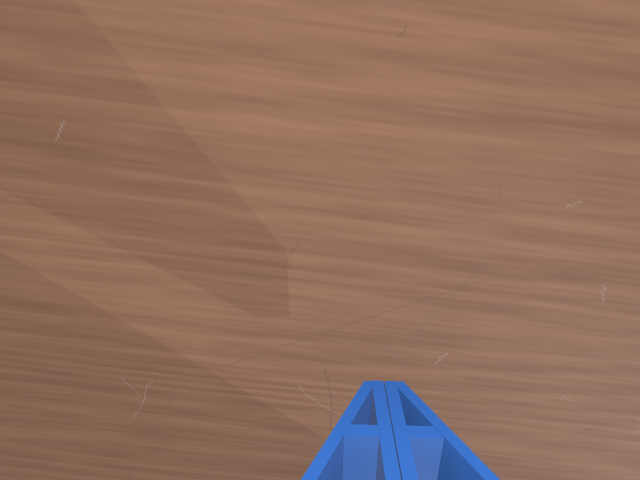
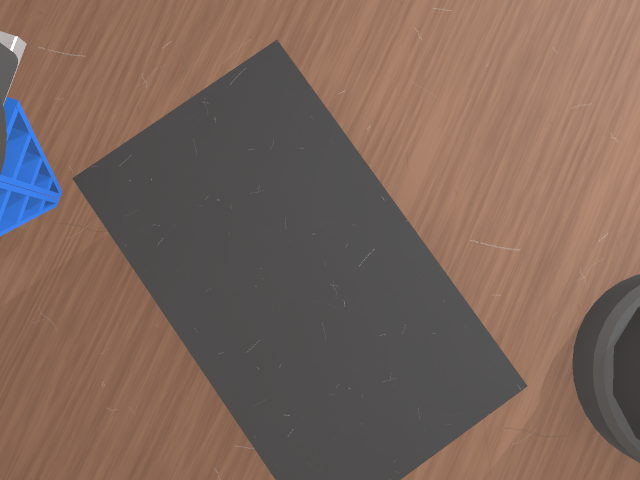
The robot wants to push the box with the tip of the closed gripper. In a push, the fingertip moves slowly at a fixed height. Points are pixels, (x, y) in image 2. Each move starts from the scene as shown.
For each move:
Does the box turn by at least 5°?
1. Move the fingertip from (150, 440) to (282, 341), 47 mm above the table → Yes.
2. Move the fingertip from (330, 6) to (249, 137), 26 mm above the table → Yes.
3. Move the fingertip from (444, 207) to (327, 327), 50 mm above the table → Yes.
